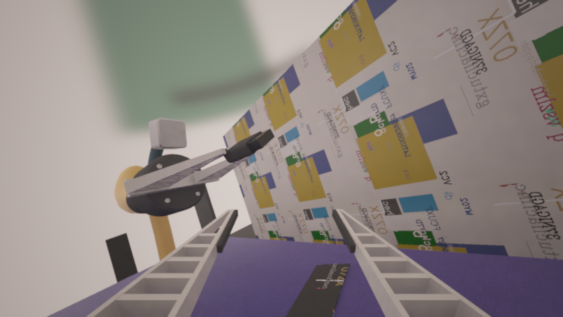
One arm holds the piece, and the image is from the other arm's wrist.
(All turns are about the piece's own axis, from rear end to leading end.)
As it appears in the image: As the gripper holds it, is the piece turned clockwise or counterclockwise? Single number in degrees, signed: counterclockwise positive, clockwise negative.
27
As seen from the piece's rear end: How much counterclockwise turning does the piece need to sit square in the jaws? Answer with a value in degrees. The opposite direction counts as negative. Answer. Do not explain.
27
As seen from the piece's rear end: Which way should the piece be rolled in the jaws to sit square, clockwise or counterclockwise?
Counterclockwise
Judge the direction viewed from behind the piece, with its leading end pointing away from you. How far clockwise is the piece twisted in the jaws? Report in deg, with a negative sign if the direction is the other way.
27
